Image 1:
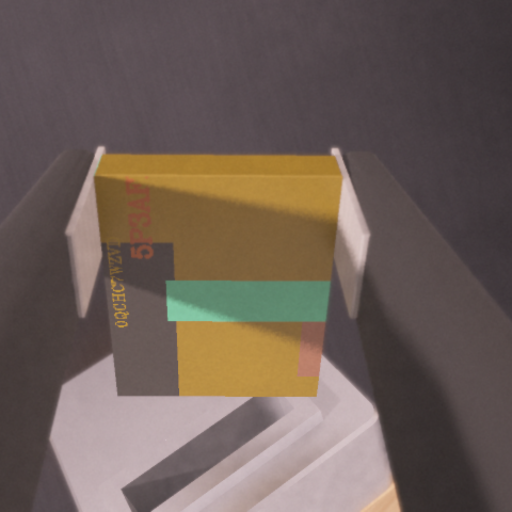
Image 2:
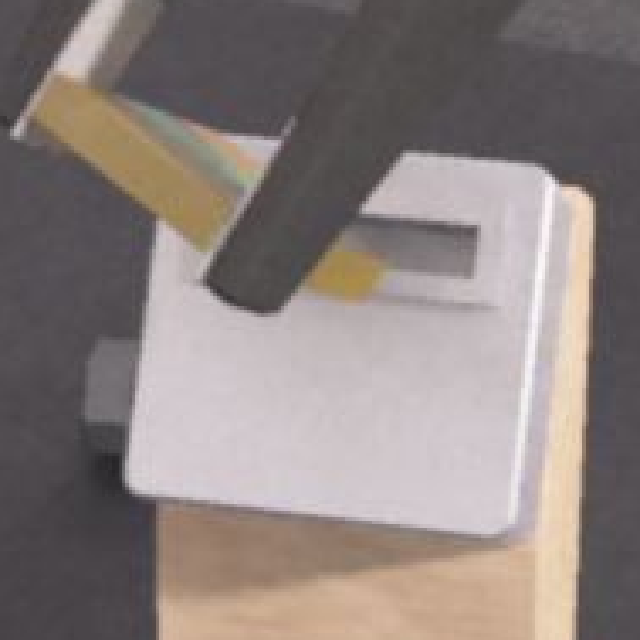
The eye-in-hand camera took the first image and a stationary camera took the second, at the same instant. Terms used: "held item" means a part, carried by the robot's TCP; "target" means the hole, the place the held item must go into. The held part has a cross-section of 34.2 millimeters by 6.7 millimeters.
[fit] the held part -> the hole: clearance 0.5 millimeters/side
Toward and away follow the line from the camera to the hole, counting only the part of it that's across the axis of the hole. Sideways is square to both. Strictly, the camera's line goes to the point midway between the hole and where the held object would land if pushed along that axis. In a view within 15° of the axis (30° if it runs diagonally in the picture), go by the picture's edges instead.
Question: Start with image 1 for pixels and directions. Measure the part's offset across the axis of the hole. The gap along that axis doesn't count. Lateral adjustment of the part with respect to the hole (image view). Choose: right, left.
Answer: Left

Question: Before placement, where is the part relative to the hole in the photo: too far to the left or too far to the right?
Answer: It's too far to the right.

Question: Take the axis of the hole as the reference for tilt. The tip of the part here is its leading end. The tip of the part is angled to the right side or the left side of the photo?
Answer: It is angled to the left side.

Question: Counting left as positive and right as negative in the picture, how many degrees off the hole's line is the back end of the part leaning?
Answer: -18°

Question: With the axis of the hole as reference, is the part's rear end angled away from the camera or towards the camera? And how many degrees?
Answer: 1° away

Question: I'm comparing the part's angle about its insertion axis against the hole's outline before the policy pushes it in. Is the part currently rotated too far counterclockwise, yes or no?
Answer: No.
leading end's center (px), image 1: (217, 382)
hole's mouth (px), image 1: (208, 448)
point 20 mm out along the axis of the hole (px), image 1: (175, 386)
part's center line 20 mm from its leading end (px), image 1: (217, 292)
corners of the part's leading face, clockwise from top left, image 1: (122, 368), (311, 369), (316, 397), (117, 397)
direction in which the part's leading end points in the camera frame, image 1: [-0.01, 0.85, 0.52]
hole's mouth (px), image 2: (356, 239)
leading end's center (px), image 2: (290, 217)
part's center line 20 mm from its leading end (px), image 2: (217, 192)
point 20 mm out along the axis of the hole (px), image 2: (329, 222)
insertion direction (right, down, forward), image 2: [0.21, 0.12, 0.97]
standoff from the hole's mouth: 15 mm
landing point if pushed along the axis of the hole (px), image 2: (311, 230)
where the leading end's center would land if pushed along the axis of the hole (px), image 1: (239, 430)

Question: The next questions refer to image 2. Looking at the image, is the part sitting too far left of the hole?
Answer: Yes
